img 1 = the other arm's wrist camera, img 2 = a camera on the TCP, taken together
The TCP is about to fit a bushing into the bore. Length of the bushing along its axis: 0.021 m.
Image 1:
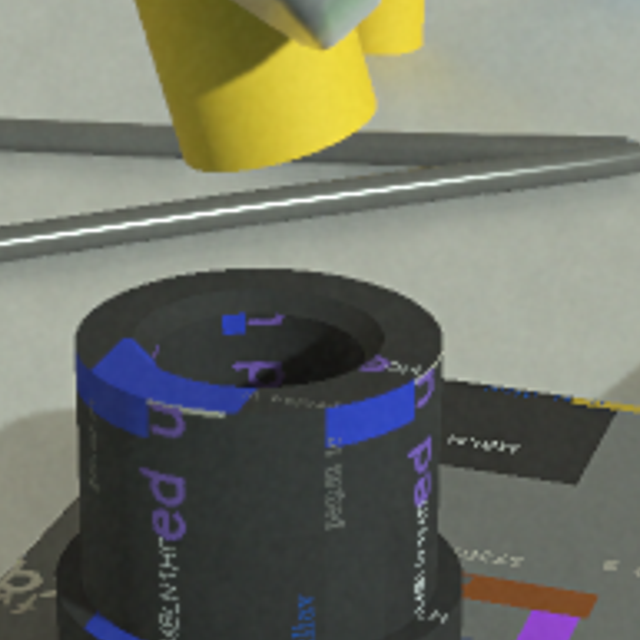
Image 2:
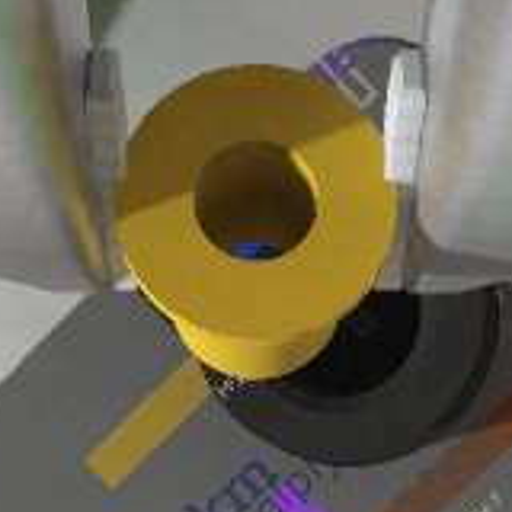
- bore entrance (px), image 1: (258, 336)
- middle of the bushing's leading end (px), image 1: (279, 130)
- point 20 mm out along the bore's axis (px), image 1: (258, 73)
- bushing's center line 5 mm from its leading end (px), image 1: (259, 63)
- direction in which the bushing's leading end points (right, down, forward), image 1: [0.29, 0.89, 0.36]
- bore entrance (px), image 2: (335, 312)
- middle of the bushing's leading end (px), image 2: (255, 294)
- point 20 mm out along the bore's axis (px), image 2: (315, 303)
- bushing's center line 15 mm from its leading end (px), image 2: (255, 231)
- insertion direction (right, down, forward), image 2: [0.13, -0.14, 0.98]
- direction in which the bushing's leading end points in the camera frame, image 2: [0.00, 0.10, 0.99]
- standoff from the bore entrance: 1.7 cm
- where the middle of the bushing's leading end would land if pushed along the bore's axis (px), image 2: (280, 303)
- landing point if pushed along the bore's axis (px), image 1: (279, 363)

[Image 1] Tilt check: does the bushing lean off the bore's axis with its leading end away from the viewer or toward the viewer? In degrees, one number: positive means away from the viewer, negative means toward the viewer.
0

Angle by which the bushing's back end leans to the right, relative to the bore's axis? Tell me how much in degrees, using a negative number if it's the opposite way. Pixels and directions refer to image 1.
-16

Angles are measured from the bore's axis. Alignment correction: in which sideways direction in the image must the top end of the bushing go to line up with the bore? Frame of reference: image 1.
Right

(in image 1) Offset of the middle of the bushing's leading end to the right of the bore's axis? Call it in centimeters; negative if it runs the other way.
0.2

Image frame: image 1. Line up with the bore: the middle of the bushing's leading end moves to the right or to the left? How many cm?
0.2 cm left

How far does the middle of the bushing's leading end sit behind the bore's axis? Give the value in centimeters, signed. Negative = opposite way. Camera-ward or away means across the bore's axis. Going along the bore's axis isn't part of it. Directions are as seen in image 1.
-0.5

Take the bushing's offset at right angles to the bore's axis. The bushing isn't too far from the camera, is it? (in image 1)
No, it isn't.

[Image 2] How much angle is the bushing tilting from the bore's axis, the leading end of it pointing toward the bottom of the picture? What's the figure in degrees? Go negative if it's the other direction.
14

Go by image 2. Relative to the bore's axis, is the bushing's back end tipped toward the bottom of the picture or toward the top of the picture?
up

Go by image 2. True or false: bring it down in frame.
True
